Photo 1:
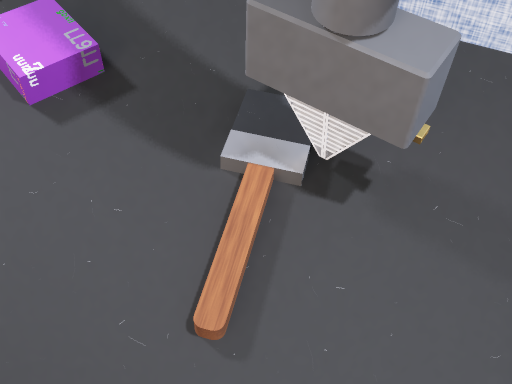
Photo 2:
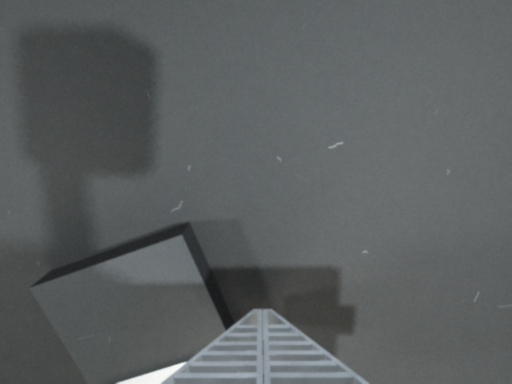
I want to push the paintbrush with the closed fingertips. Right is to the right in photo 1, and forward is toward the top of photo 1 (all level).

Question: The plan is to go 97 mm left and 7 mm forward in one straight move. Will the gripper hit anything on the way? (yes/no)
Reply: yes
